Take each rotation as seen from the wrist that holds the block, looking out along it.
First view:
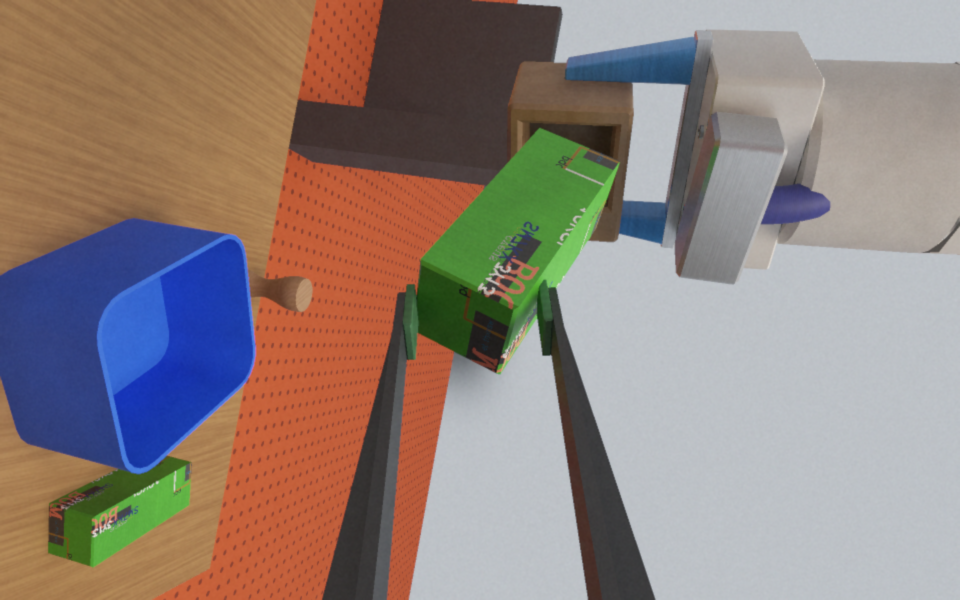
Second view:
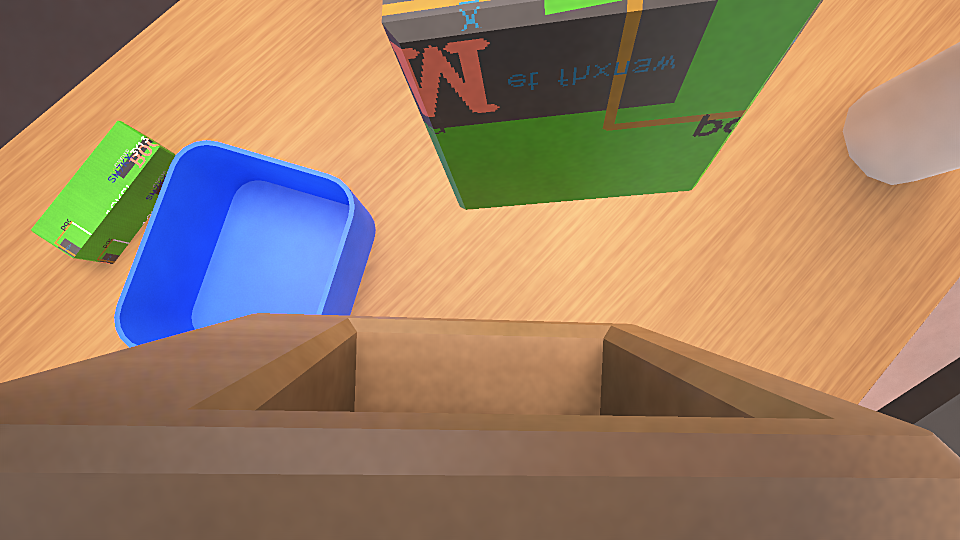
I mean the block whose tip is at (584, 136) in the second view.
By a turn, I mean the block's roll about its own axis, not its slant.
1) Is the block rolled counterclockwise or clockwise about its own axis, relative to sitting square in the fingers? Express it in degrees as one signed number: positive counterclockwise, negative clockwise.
-11
